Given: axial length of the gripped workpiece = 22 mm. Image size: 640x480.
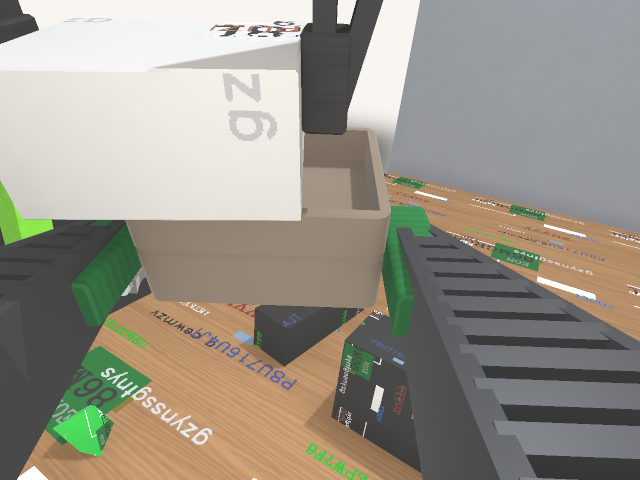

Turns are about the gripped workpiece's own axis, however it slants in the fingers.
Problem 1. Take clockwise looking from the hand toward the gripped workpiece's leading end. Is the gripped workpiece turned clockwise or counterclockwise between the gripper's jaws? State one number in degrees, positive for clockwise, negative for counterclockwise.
-5

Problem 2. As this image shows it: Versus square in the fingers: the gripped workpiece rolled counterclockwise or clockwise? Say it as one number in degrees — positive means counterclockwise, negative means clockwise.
+5

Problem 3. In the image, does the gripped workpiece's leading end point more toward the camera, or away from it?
away

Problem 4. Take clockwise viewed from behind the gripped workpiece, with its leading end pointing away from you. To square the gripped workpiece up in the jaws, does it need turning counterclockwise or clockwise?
clockwise
